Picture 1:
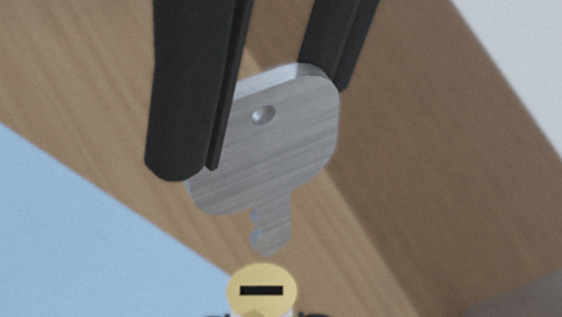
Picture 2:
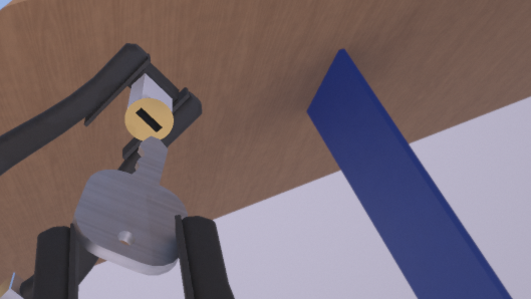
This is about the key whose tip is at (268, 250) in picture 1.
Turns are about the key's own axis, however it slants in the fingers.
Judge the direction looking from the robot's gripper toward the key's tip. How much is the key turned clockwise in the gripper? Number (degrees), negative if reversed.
21
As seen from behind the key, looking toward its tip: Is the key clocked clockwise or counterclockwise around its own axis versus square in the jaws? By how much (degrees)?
21 deg clockwise
